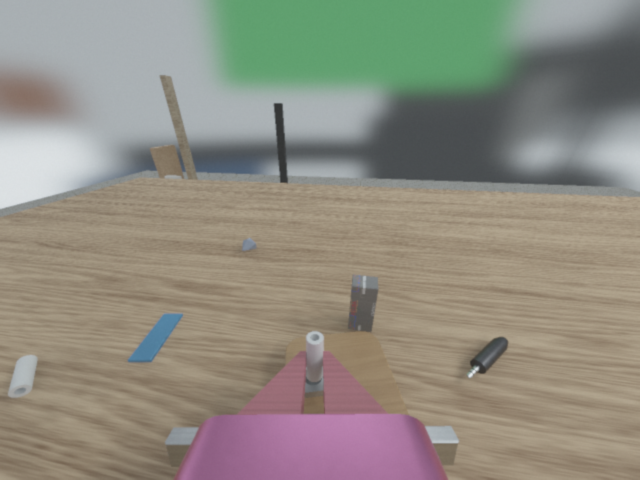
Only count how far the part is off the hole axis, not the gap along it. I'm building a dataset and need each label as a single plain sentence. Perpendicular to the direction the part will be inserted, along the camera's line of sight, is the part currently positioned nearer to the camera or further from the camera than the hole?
It is positioned nearer to the camera.

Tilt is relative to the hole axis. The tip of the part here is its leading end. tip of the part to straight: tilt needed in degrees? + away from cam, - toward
+7°

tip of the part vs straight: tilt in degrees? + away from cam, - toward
-7°
